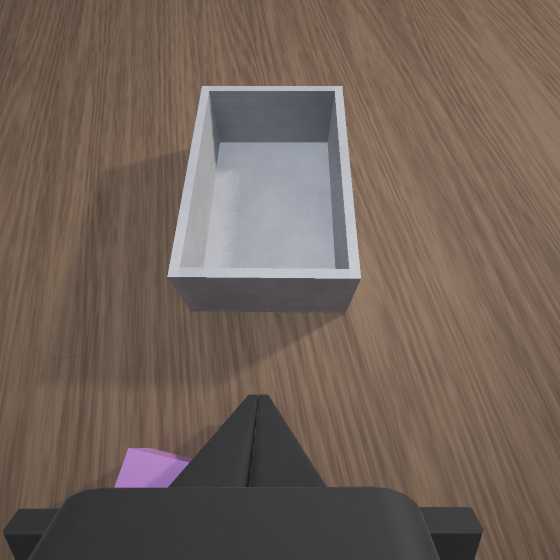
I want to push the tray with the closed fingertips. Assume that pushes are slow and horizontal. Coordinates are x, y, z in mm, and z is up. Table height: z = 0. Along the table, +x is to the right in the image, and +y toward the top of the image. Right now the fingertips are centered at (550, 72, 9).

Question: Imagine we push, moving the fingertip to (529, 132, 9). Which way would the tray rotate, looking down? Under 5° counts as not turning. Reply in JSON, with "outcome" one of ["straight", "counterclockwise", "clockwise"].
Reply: {"outcome": "clockwise"}

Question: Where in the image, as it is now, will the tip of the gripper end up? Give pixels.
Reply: (218, 263)

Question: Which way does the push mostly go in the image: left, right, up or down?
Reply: up

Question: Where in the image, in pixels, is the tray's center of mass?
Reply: (270, 199)

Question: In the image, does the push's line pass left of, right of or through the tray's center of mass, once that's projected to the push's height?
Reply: Left of it

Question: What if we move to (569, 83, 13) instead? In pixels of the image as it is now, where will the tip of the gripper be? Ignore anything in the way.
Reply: (307, 366)

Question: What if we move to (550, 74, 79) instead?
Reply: (235, 345)

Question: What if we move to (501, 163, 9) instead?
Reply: (168, 210)
